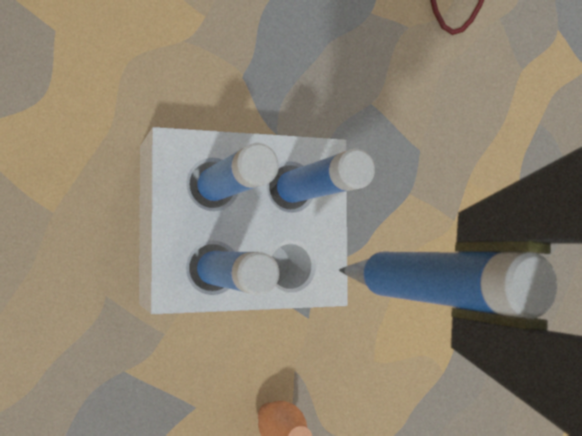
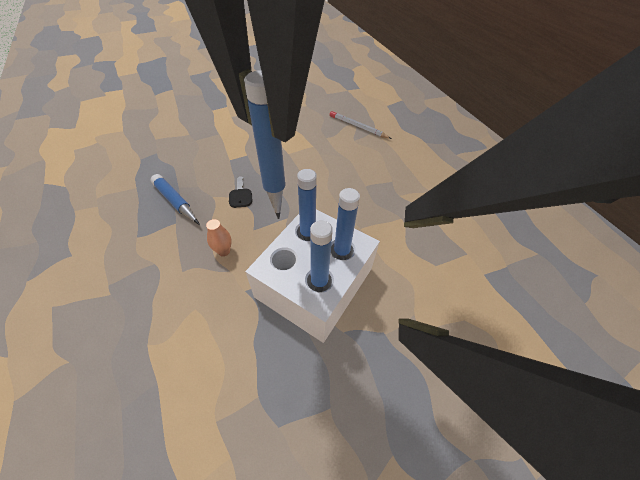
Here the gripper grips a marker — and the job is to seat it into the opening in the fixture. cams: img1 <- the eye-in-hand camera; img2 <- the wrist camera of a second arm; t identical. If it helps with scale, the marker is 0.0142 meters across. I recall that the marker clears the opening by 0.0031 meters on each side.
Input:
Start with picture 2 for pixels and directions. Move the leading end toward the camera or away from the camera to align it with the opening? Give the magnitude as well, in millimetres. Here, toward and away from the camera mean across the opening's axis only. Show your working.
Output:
Picture 2: leading end at (278, 218), opening at (283, 258)
Picture 1: leading end at (340, 270), opening at (291, 266)
Let g be the gap along the axis, d the offset away from picture 2's camera, and s the offset to the right in picture 2
s ≈ 0.2 mm
In picture 2 it looks 29.0 mm out along the axis: 0.55 g + 0.84 d = 29.0
In picture 1 it looks 18.1 mm out along the axis: 0.35 g - 0.62 d - 0.7 s = 18.1
Solving: g = 52.4 mm, d = 0.2 mm
Answer: 0.2 mm toward
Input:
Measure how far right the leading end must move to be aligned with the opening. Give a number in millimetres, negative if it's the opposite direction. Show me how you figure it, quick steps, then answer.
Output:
Leading end at (278, 218), opening at (283, 258)
Gap along the axis ≈ 52.8 mm
Pushed straight in, it lands at (284, 258)
Its miss has a component of 0.2 px right
Scale that way ≈ 1.18 px/mm
Offset = 0.2 / 1.18 = 0.2 mm
Answer: -0.2
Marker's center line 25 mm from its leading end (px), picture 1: (372, 272)
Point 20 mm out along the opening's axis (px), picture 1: (308, 267)
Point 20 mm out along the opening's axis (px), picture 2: (281, 245)
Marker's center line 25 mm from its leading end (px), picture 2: (275, 193)
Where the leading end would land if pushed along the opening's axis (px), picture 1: (291, 266)
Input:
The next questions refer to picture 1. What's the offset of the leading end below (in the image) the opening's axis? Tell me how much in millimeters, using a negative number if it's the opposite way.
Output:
0.0
